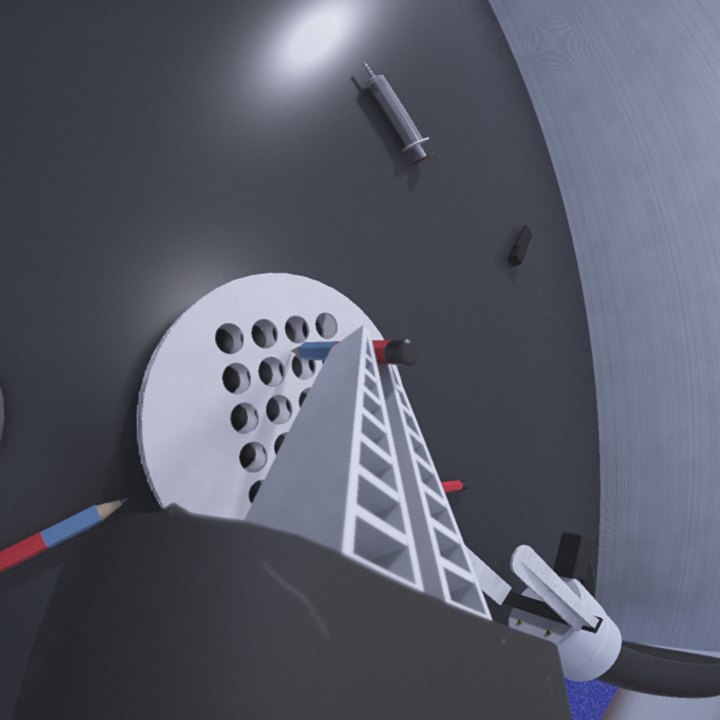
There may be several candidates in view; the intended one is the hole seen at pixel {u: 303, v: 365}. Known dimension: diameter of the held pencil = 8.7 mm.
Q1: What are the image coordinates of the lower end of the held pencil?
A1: (291, 350)
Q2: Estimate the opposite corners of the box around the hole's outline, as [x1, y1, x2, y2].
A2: [291, 351, 315, 380]
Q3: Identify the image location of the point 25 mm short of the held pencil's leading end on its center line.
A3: (313, 351)
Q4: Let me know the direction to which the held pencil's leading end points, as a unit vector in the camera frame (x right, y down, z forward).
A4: [-0.56, -0.03, 0.83]
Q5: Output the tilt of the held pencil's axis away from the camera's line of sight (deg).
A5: 24
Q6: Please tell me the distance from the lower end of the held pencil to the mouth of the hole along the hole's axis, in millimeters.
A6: 0
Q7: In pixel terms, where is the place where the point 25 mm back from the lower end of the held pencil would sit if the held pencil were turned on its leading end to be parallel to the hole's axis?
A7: (318, 344)
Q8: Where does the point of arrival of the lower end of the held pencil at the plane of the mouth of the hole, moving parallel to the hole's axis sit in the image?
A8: (291, 350)
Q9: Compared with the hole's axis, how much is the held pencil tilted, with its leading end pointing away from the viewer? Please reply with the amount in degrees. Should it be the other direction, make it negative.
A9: 7
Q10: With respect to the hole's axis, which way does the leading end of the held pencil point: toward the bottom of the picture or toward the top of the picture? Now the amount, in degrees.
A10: 6 degrees up
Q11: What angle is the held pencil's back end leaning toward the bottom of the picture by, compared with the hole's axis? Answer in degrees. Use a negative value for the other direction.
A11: 6
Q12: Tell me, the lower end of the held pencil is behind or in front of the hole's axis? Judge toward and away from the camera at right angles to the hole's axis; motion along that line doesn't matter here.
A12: In front
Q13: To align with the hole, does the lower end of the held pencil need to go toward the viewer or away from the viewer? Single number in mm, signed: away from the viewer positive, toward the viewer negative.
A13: 6
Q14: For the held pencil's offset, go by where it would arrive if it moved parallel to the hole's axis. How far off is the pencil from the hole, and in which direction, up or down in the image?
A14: 9 mm up
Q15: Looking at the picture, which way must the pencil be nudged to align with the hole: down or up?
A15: Down
